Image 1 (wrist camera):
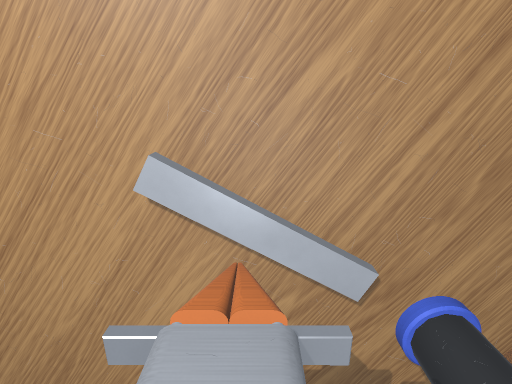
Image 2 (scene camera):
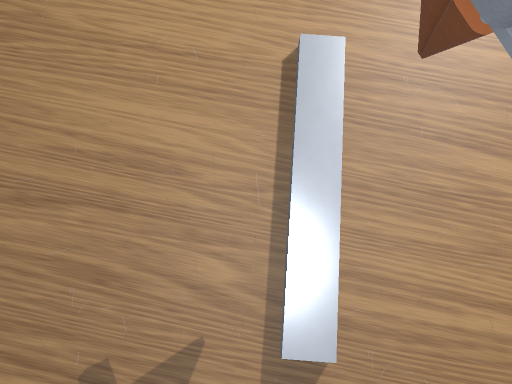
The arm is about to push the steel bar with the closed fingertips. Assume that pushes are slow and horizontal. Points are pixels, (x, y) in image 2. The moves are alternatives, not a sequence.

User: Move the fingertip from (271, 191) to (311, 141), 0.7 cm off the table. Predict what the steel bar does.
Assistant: It slides, and turns clockwise by about 10° (seen from above).

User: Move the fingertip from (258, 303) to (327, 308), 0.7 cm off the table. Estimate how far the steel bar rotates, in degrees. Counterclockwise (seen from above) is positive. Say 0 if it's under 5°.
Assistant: 14

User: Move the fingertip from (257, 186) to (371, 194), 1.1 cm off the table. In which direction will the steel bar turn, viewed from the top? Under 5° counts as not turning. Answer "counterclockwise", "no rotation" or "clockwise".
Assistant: counterclockwise

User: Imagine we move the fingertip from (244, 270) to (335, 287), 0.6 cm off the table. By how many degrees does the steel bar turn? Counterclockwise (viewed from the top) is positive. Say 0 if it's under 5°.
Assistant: 17

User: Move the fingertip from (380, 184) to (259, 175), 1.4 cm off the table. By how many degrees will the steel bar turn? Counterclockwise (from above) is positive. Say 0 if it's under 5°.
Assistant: 27

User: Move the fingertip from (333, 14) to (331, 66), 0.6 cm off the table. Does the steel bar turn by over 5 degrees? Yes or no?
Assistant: No
